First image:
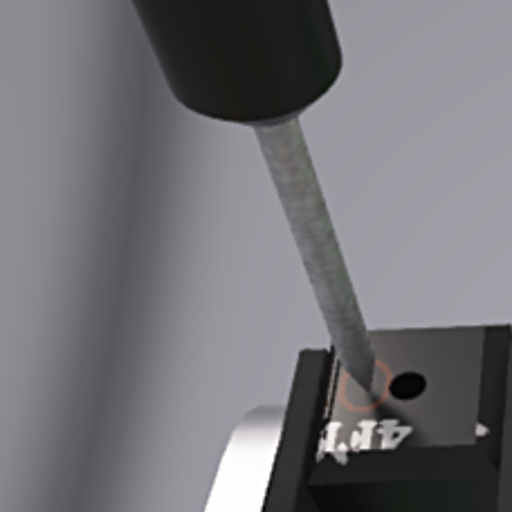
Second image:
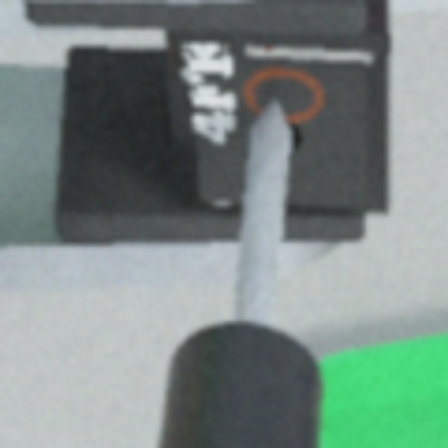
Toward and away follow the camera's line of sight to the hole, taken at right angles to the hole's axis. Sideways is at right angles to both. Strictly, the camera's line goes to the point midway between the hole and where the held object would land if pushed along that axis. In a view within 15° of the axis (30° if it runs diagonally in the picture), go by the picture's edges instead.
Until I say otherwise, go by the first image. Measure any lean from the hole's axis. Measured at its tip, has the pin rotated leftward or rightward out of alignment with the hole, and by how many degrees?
Leftward, 2°
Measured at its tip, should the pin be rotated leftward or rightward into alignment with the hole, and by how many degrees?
Rightward, 2°
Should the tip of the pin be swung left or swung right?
It should be swung right.
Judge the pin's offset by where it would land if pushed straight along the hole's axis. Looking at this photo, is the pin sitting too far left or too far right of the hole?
It's sitting too far left.
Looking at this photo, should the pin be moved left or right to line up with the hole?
It should be moved right.
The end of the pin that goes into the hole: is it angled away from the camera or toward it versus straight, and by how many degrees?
Away from the camera, 3°
